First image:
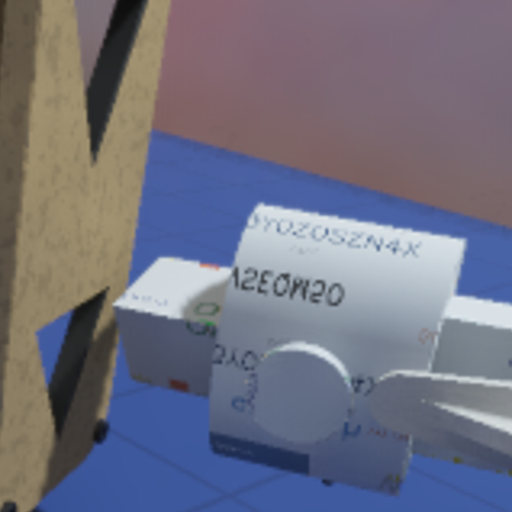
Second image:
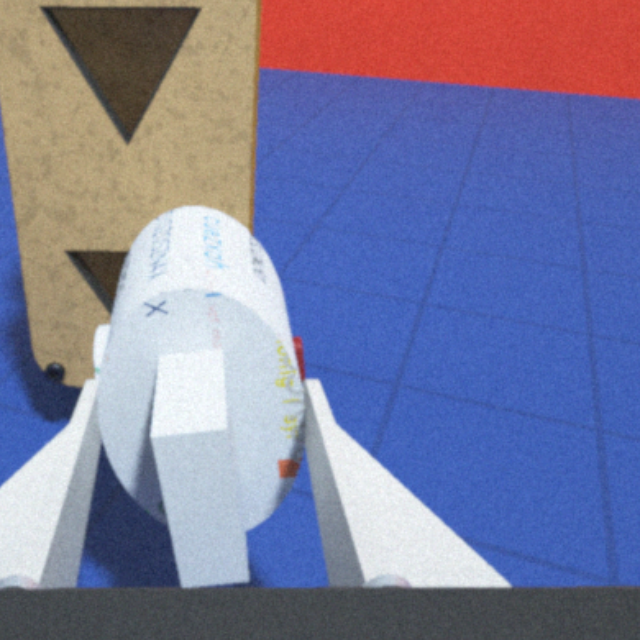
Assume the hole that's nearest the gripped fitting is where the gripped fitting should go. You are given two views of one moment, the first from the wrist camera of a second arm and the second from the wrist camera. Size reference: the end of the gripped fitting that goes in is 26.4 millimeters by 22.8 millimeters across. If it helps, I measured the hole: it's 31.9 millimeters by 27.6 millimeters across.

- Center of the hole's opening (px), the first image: (69, 354)
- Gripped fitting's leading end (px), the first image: (134, 314)
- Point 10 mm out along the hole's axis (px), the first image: (116, 368)
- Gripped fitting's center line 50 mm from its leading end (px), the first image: (388, 366)
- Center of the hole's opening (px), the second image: (134, 286)
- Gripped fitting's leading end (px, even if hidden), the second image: (203, 279)
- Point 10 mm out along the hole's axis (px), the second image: (130, 306)
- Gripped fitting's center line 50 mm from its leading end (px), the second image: (202, 399)
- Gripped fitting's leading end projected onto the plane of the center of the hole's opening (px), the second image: (203, 268)
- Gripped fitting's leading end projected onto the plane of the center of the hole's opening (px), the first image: (107, 307)

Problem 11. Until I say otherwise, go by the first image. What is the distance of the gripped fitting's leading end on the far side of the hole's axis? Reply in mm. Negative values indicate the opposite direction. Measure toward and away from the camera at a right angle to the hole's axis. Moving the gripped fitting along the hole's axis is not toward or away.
+14

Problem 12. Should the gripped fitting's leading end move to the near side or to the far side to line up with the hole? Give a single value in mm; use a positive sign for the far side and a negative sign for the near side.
-14

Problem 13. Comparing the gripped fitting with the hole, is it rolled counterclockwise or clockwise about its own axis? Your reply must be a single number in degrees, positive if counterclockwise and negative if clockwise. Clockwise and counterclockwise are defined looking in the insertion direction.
+7.8

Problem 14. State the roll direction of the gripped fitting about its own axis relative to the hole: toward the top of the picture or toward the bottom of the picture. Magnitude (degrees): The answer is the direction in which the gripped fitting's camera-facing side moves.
Down, 7.8°

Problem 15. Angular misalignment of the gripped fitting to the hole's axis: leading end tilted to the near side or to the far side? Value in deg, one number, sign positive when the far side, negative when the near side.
-0.1

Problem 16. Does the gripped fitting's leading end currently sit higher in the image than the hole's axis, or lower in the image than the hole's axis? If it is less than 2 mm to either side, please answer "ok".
Higher

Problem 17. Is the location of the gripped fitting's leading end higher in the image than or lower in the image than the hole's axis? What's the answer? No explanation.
Higher

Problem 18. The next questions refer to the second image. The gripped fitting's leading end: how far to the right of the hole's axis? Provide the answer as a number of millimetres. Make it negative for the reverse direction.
+16
